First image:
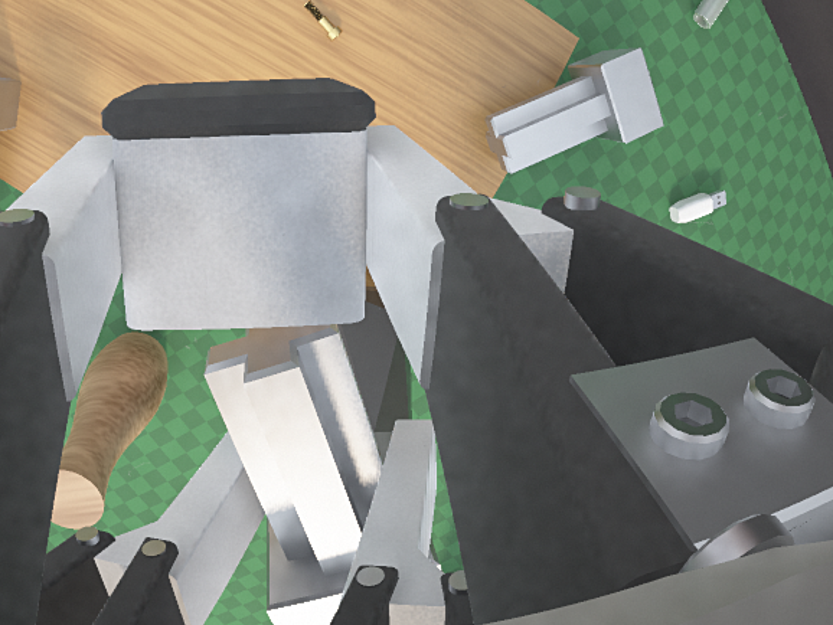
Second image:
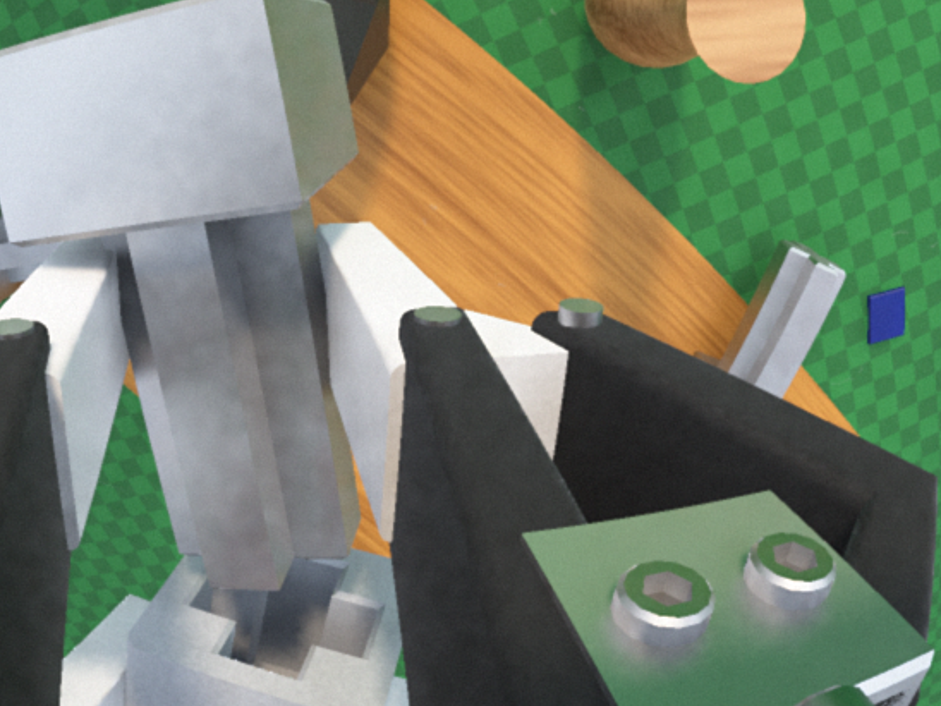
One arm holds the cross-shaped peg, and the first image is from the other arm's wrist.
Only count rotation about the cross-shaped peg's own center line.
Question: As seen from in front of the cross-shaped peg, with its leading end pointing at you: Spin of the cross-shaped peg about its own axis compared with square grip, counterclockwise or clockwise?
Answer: Counterclockwise
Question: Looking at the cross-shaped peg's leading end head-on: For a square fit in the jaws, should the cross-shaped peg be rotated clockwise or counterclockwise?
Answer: Clockwise
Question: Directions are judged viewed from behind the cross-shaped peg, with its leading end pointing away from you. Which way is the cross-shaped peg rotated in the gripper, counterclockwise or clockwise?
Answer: Clockwise
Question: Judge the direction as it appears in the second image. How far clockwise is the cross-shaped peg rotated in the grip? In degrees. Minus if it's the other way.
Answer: 19.6
